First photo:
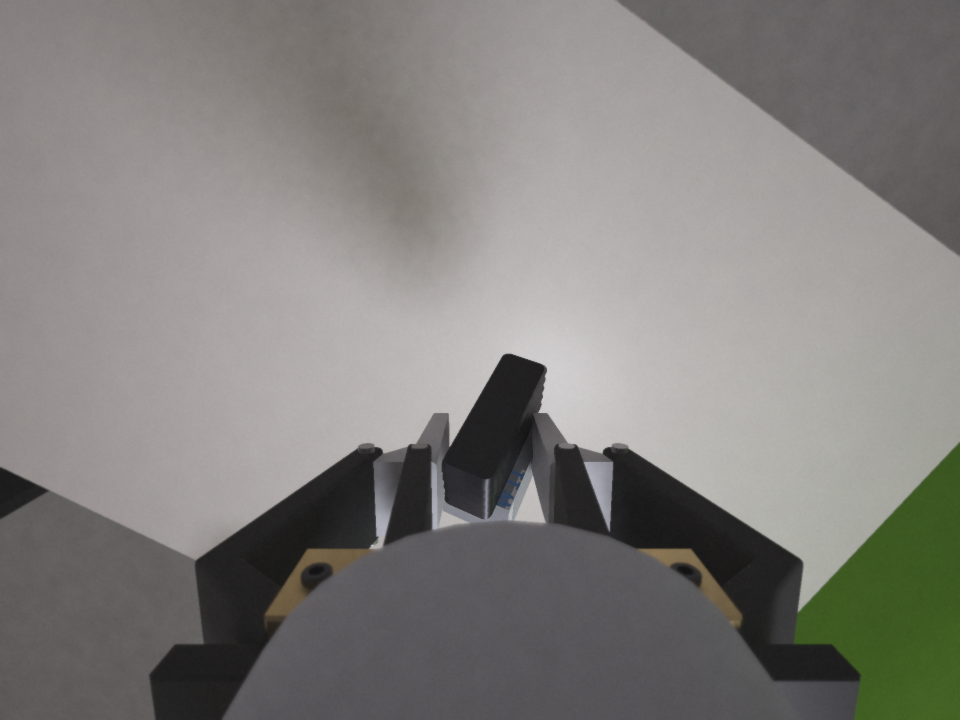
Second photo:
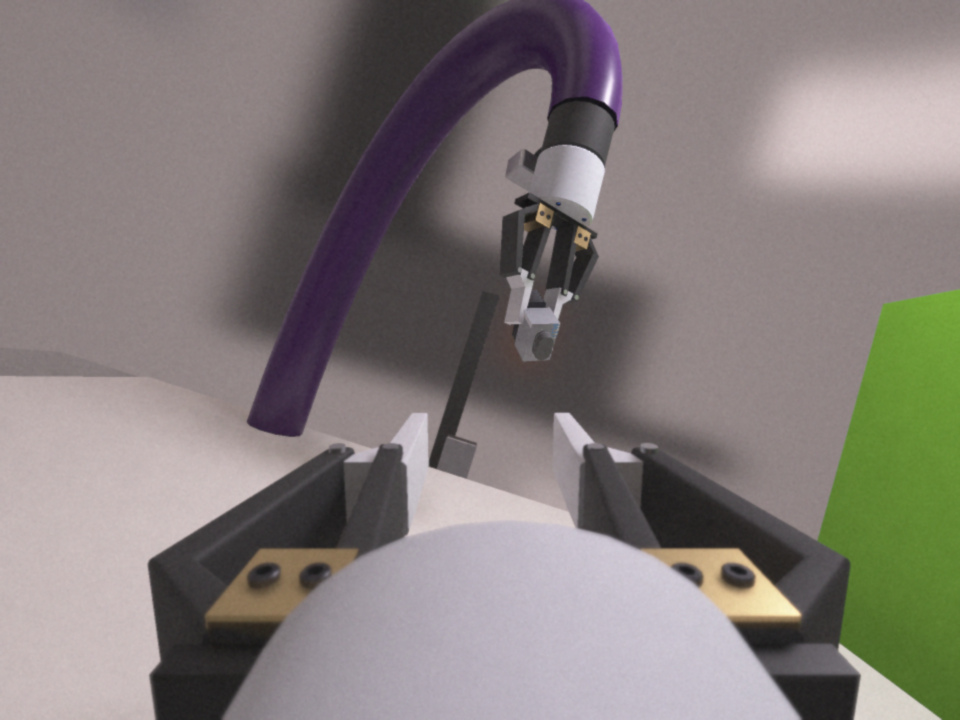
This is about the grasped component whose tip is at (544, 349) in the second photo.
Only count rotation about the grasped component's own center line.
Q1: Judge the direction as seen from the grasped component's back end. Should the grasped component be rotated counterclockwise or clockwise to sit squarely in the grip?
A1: counterclockwise
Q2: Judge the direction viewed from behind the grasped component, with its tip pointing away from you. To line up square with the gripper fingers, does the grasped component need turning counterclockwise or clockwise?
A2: counterclockwise
